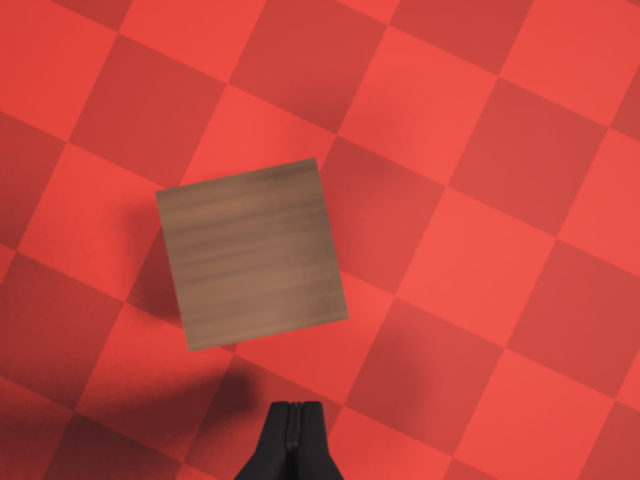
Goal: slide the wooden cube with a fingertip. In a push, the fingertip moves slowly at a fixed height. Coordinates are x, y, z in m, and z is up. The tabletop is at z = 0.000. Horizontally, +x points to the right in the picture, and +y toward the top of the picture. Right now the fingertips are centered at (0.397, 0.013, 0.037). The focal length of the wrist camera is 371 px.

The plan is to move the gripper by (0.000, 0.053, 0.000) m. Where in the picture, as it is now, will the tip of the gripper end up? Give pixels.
(297, 280)

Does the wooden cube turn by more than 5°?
Yes

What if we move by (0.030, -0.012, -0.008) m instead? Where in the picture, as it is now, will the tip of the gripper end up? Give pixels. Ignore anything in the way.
(377, 449)

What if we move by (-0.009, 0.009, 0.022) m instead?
(262, 433)

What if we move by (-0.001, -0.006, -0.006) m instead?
(295, 434)

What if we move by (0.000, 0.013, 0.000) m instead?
(297, 391)
